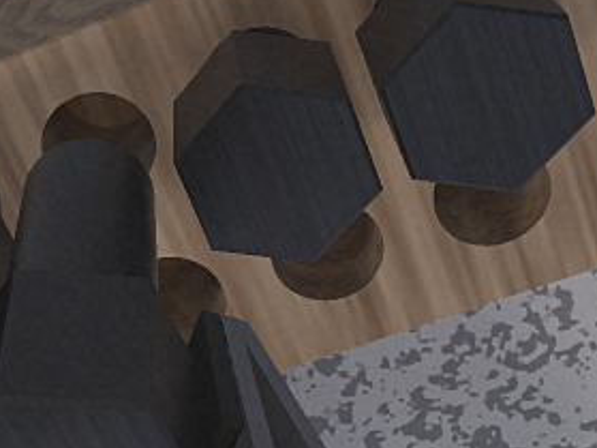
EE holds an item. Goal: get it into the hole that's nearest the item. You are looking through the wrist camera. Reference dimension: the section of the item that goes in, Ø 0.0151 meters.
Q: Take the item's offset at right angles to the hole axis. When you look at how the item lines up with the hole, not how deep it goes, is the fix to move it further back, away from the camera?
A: Yes
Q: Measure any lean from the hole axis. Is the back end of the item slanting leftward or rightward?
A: It slants rightward.
